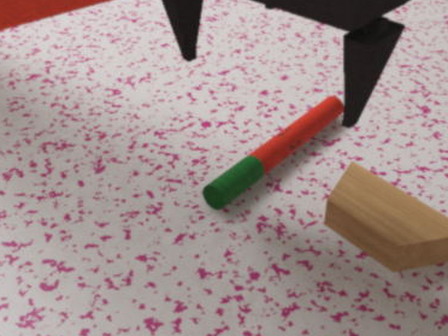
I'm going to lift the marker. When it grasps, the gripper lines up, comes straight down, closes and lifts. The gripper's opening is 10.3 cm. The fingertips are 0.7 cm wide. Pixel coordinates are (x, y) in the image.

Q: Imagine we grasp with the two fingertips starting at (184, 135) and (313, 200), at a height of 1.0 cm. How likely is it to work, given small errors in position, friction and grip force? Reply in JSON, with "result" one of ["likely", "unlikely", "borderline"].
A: {"result": "borderline"}
